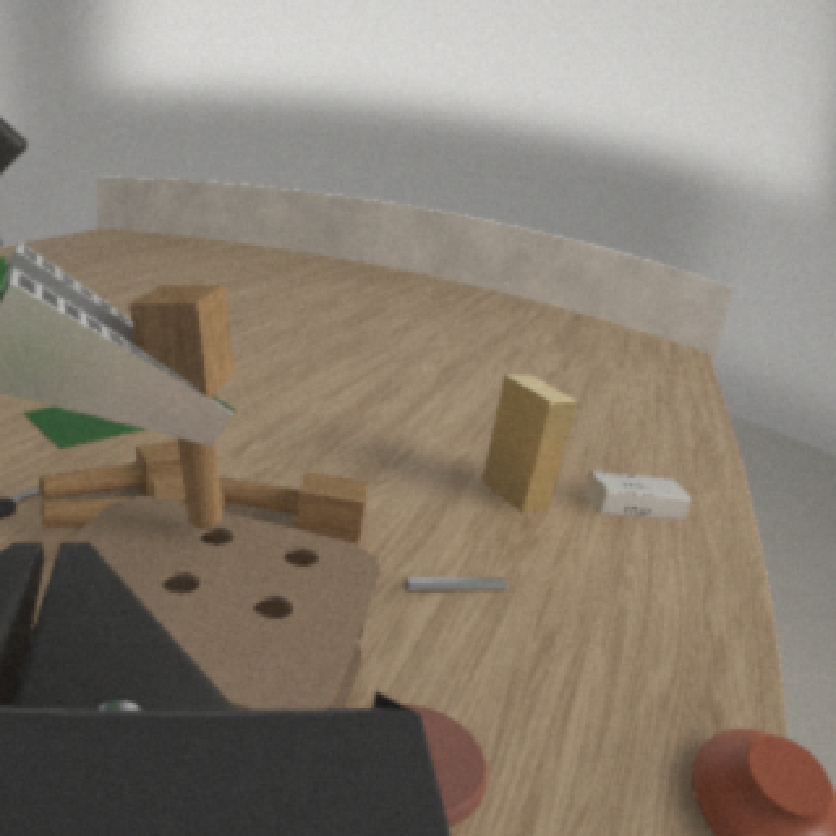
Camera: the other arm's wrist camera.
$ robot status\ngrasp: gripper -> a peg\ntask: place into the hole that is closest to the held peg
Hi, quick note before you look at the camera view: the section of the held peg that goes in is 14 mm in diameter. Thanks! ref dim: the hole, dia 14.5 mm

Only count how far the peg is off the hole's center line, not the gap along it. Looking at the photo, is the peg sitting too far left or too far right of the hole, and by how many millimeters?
Too far left, 4.3 mm
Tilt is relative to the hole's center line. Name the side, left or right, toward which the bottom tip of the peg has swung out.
right
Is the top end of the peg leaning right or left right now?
Left
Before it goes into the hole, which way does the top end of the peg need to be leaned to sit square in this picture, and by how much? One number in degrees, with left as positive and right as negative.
-8°
